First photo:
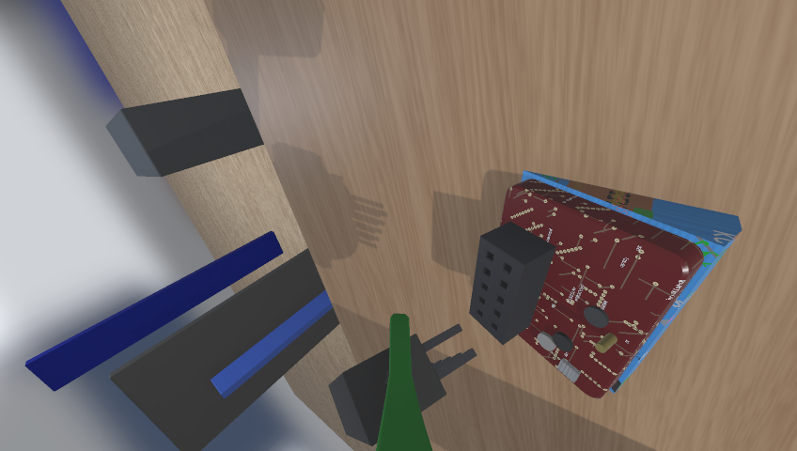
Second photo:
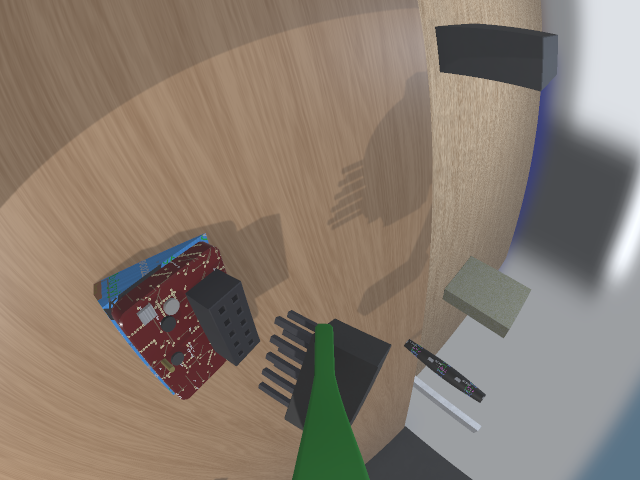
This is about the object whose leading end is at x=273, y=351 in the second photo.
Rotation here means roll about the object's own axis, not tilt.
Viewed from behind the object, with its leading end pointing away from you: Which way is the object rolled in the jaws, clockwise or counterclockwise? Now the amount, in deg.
26.0° clockwise
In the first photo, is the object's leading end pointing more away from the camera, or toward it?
Away
